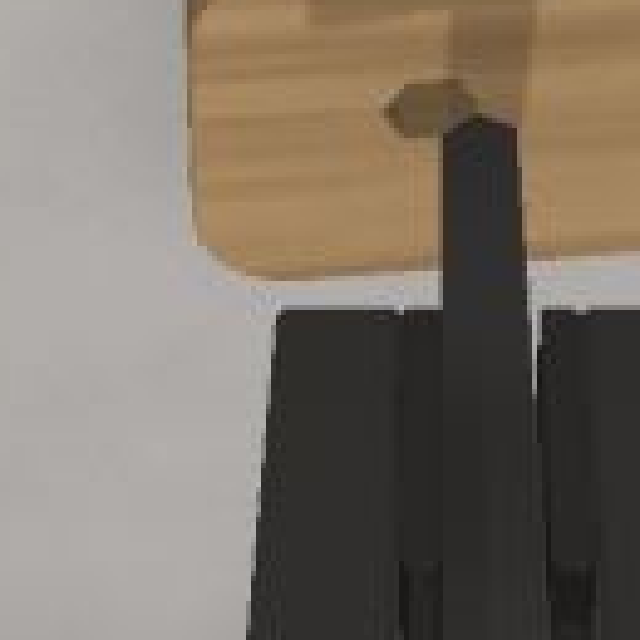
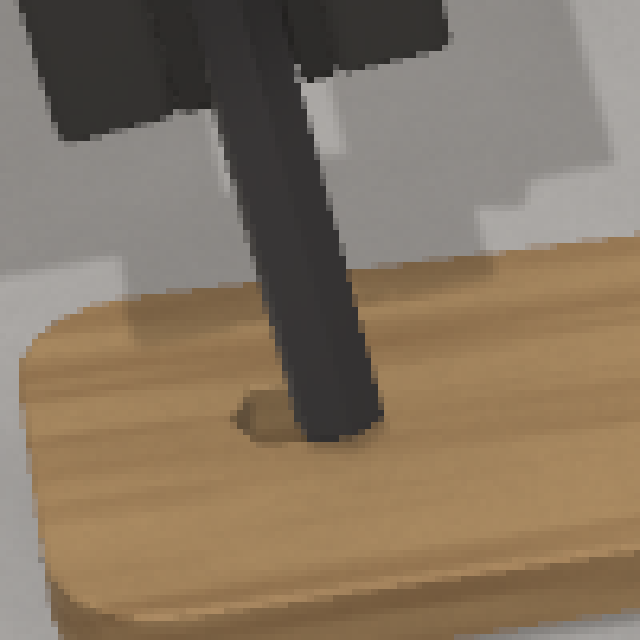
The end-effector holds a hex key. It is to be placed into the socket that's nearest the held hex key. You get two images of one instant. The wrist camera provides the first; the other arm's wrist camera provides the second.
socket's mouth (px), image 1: (430, 110)
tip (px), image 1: (480, 147)
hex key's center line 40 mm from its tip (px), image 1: (494, 543)
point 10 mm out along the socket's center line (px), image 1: (449, 220)
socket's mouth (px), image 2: (281, 413)
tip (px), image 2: (342, 425)
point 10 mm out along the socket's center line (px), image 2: (273, 301)
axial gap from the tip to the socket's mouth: 1.0 mm
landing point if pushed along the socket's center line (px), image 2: (342, 435)
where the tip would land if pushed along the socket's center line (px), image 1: (478, 137)
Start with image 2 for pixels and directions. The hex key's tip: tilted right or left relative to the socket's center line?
right
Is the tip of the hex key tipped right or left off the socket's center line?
right
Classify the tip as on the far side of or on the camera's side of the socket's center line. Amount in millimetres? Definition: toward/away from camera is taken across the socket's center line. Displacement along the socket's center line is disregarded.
camera's side, 2.9 mm
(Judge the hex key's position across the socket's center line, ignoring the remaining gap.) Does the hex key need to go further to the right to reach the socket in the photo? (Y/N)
N
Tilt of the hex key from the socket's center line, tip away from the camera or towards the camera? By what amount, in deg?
towards, 15.7°
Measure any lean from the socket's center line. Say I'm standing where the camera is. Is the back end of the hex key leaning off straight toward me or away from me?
Away
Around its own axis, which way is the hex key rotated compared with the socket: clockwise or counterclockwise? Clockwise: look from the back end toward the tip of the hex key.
clockwise
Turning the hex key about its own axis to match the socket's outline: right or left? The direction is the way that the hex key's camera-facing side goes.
right
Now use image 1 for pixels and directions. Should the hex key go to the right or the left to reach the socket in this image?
The left
